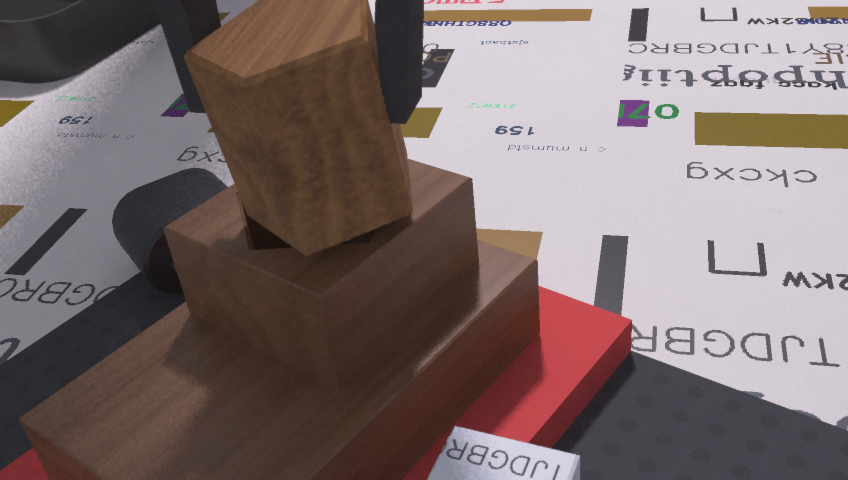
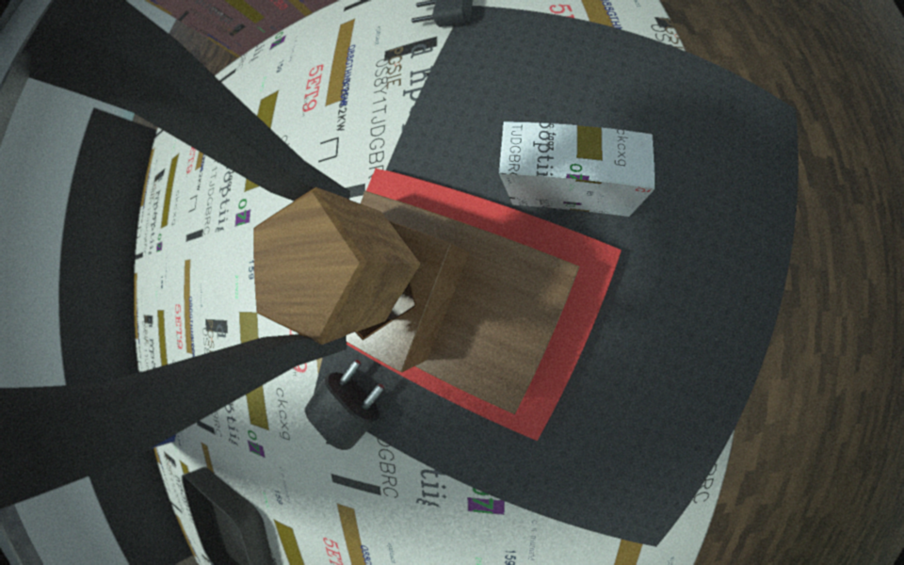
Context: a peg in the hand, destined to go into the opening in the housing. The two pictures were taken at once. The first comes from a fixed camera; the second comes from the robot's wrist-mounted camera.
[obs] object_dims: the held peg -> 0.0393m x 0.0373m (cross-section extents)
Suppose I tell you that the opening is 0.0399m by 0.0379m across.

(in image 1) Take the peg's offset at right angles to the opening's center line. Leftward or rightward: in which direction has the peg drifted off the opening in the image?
Rightward

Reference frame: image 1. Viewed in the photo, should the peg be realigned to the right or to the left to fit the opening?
Left

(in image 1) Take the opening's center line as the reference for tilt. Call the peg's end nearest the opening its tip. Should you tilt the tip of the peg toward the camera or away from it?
toward

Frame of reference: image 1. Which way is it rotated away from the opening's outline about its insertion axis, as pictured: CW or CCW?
CCW

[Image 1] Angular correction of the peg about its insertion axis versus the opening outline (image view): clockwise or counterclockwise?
clockwise

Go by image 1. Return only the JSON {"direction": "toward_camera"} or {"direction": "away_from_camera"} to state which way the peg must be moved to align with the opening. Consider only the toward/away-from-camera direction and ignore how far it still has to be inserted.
{"direction": "away_from_camera"}

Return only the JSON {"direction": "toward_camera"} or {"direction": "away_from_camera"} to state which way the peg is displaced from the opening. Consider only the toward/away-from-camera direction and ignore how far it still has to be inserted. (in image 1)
{"direction": "toward_camera"}

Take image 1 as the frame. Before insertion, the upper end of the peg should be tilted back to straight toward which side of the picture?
Right
